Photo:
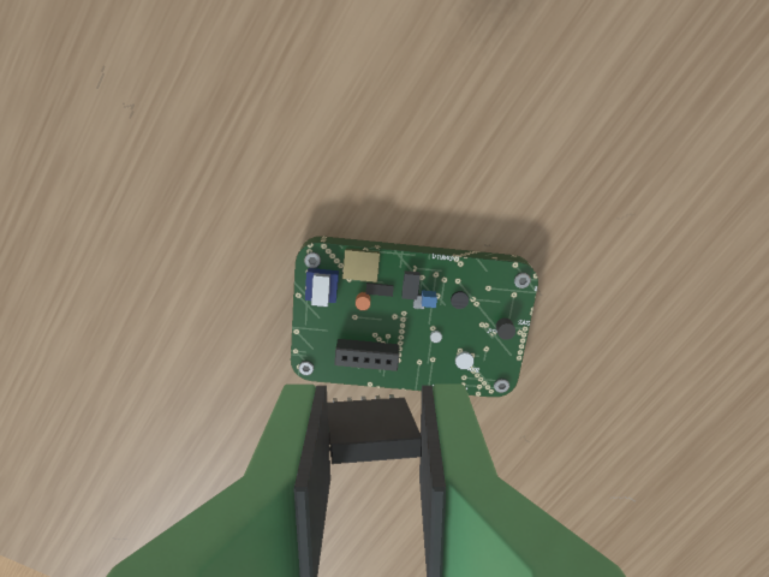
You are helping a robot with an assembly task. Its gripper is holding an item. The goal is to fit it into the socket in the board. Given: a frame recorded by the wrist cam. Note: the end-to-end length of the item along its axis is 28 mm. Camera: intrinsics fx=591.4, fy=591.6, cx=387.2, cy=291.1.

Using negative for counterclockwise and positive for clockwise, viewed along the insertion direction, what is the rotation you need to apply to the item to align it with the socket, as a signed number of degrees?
+5.8°
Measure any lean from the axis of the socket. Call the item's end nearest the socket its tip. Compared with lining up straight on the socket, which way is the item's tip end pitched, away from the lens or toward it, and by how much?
Away from the lens, 9.7°
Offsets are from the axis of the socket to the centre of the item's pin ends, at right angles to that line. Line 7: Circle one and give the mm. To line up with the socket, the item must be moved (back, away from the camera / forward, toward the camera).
Back, away from the camera, 10 mm
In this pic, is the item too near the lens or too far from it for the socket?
Too near
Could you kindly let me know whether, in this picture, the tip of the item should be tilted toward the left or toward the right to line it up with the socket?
The tip should be tilted toward the right.
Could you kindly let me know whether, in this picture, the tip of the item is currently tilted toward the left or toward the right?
The tip is tilted toward the left.
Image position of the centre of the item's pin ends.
(363, 398)
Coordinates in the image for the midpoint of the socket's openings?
(366, 360)
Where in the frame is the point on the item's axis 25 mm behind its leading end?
(375, 444)
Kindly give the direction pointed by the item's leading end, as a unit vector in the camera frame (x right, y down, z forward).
[-0.14, -0.21, 0.97]
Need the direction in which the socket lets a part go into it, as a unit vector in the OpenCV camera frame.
[0.00, -0.36, 0.93]
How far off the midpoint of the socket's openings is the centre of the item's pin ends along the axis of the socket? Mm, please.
40 mm
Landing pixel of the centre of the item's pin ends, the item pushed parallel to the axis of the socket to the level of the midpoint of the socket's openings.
(368, 330)
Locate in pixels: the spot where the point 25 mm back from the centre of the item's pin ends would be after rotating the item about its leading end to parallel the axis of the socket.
(358, 462)
